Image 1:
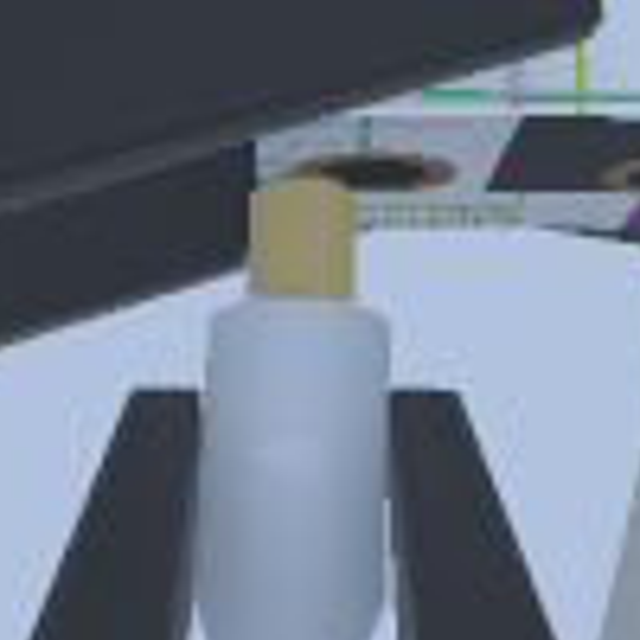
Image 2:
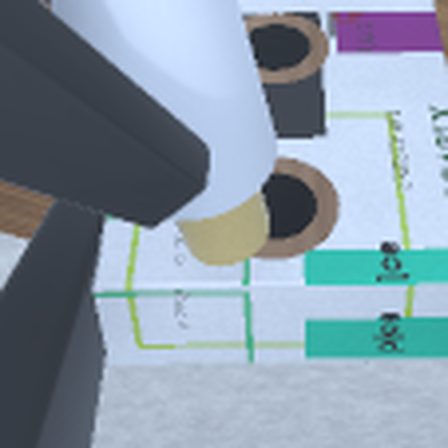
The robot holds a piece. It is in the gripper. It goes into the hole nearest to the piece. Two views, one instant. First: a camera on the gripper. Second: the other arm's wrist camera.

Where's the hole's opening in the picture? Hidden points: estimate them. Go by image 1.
[374, 173]
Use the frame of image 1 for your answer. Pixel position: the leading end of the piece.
[304, 185]
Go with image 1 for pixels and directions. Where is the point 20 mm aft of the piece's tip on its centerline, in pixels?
[296, 390]
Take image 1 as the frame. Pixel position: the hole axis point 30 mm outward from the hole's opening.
[375, 483]
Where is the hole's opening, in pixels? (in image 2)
[273, 205]
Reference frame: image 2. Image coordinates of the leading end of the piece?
[230, 237]
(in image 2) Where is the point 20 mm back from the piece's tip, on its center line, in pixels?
[188, 119]
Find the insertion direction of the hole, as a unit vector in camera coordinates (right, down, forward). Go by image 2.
[0.01, 0.79, 0.62]
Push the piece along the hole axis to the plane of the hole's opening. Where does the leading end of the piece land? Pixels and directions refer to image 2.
[231, 251]
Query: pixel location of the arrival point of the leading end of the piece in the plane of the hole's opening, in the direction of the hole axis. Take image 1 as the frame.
[304, 159]
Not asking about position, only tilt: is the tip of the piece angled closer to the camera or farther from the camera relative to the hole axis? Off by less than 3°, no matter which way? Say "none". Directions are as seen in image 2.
none
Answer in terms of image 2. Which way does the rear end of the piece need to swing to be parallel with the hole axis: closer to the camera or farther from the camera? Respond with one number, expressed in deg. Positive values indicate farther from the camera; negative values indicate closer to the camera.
1
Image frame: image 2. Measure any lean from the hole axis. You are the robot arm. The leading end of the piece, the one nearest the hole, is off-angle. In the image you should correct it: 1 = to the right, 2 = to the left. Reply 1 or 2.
2
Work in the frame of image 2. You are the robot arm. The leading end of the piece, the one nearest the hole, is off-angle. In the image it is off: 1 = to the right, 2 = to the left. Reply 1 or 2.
1
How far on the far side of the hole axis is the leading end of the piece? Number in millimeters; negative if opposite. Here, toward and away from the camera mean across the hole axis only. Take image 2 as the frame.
-6.6
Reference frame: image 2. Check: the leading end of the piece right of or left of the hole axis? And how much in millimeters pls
5.4 mm left
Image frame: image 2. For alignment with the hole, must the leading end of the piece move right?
yes
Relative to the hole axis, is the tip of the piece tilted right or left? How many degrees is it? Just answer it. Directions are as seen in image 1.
1° right
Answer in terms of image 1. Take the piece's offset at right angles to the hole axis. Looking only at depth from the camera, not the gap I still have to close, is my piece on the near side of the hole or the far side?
It's on the near side.
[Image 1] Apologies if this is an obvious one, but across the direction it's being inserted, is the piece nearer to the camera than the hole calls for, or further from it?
nearer
